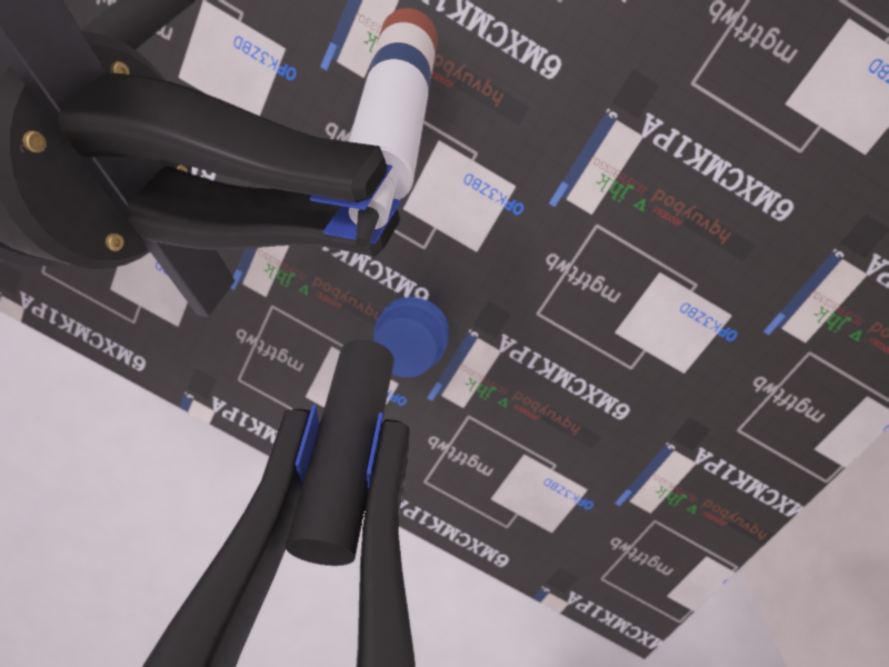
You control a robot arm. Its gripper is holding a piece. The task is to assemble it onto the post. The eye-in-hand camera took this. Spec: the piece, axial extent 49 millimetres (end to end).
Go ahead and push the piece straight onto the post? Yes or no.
No. Swing the piece's rear end 2 degrees right and 4 degrees away from the camera, pivoting on its leading end. Move the piece 7 mm left and 26 mm towards the camera. Then guide it straight on.
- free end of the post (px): (362, 242)
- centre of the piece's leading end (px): (367, 356)
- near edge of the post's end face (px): (362, 238)
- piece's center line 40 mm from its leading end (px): (331, 508)
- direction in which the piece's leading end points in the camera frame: [0.10, -0.75, 0.65]
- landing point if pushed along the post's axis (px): (375, 315)
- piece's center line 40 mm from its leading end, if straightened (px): (337, 514)
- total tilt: 5 degrees
